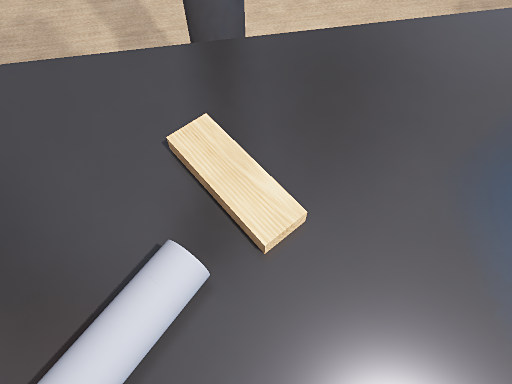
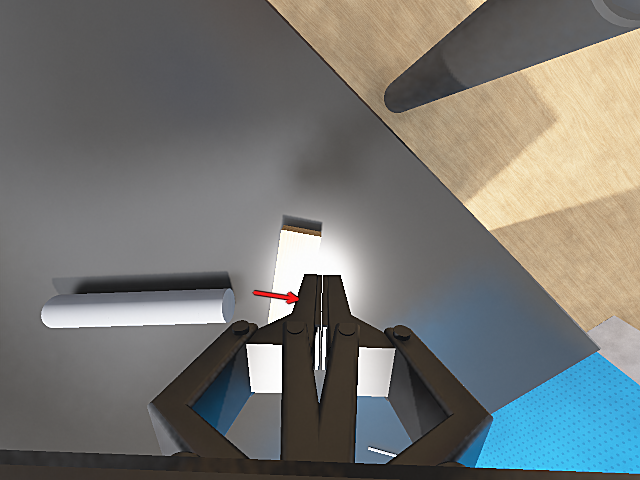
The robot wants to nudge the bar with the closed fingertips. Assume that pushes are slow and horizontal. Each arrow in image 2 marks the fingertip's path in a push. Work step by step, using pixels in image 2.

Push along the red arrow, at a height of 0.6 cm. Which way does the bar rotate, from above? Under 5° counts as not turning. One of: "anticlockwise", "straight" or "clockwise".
Center of mass: (293, 282)
Path: (254, 292) to (296, 299)
Looking along the push, its line passes 2.1 cm right of the center of mass.
Pushing on the right turns it counterclockwise.
Answer: anticlockwise
